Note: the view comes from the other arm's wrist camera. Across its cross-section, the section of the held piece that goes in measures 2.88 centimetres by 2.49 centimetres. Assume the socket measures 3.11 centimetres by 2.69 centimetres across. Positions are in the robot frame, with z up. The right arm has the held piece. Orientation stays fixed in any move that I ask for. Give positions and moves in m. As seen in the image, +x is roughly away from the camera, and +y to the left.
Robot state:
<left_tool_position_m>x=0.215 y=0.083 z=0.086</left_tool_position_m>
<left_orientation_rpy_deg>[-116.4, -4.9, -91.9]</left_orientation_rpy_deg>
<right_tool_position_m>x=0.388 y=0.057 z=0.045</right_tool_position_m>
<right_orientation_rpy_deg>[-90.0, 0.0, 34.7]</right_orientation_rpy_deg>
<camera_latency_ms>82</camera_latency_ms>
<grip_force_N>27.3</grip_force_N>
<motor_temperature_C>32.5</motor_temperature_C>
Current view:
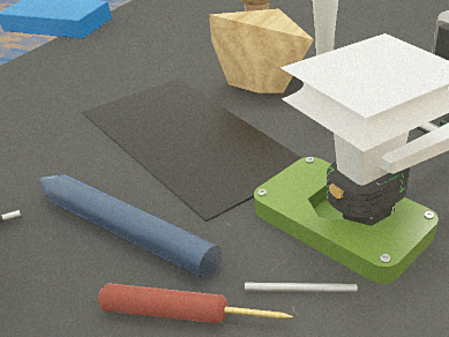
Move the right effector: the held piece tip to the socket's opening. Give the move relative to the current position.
x=0.006 y=0.013 z=0.000
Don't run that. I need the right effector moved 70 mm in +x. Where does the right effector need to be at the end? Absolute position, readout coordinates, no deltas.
x=0.458 y=0.057 z=0.045
